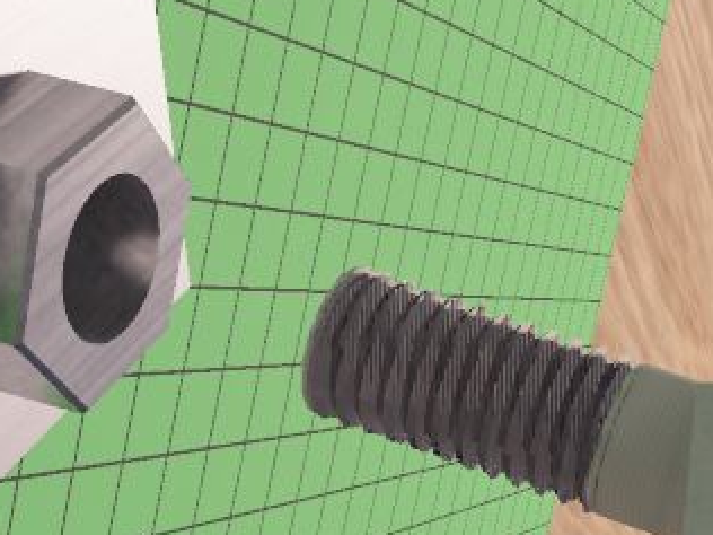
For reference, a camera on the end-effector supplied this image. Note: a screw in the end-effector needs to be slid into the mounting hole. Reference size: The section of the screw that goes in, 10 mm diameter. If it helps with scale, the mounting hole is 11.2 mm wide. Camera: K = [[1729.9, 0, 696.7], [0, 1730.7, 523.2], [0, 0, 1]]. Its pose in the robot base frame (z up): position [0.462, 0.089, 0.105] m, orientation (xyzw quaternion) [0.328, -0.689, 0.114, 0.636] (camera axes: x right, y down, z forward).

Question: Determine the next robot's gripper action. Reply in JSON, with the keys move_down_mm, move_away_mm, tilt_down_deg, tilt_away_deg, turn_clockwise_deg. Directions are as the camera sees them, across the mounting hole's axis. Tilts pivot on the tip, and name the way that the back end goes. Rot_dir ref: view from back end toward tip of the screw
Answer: {"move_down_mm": -1.2, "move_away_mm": 0.8, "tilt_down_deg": -4, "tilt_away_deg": -2, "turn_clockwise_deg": 0}

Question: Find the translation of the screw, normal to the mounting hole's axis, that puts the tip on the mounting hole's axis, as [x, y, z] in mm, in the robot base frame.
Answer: [0.2, -1.4, 0.0]

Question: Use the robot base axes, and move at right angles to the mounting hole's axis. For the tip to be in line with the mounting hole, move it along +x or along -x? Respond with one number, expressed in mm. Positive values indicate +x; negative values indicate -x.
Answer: 0.2

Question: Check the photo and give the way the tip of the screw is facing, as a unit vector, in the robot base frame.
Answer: [0.07, -0.04, -1.00]
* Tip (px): (336, 338)
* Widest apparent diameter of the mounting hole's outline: 175 px
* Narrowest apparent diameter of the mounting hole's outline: 92 px
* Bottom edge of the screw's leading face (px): (312, 411)
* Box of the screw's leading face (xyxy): [298, 265, 371, 411]
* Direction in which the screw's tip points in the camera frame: [-0.93, -0.33, 0.13]
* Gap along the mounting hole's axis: 16.2 mm
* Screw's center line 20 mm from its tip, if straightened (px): (640, 419)
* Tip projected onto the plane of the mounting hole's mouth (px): (102, 276)
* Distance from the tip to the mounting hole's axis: 1.4 mm
